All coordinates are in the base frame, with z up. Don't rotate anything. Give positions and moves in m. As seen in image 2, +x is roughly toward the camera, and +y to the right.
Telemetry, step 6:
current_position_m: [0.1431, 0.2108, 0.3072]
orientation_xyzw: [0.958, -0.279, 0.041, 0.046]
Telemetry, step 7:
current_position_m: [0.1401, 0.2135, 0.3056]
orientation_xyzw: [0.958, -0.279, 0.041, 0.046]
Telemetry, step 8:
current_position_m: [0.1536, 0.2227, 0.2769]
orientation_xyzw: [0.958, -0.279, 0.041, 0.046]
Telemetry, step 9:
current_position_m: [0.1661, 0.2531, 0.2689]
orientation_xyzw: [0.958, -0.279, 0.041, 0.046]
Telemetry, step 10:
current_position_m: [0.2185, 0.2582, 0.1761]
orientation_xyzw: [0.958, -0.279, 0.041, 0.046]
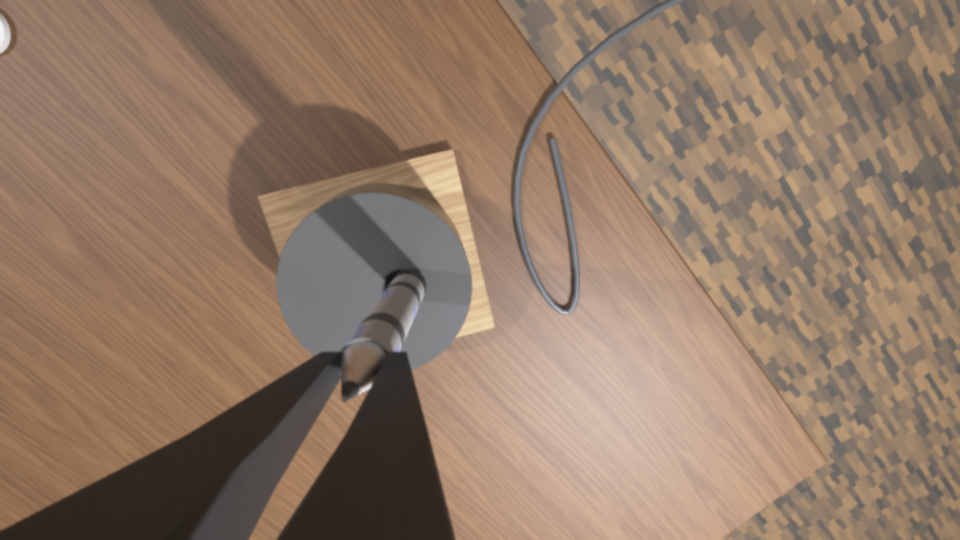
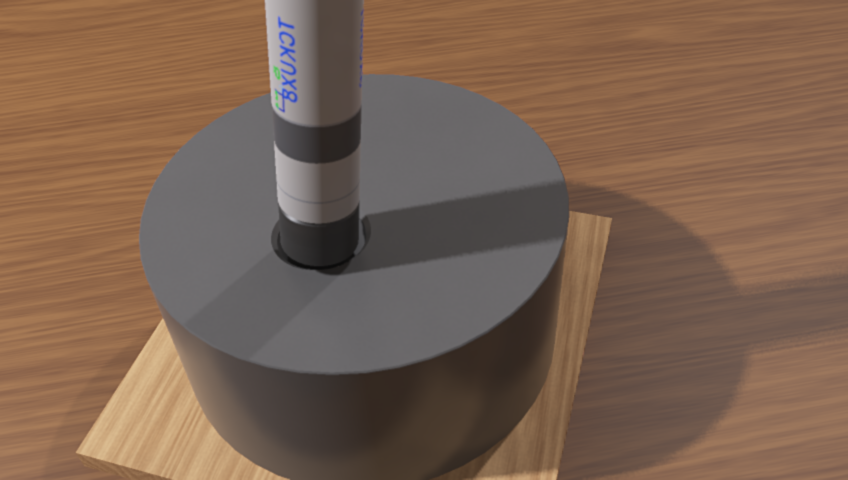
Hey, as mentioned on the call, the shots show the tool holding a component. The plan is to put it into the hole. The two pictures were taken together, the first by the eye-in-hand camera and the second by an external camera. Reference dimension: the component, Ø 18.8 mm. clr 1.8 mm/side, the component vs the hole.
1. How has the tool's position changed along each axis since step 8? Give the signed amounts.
[0.0649, 0.0355, -0.1008]

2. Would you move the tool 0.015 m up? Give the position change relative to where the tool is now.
[0.0000, 0.0000, 0.0150]

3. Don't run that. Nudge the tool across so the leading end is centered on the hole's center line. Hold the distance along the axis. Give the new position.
[0.2129, 0.2579, 0.1761]

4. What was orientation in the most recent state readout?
[0.958, -0.279, 0.041, 0.046]
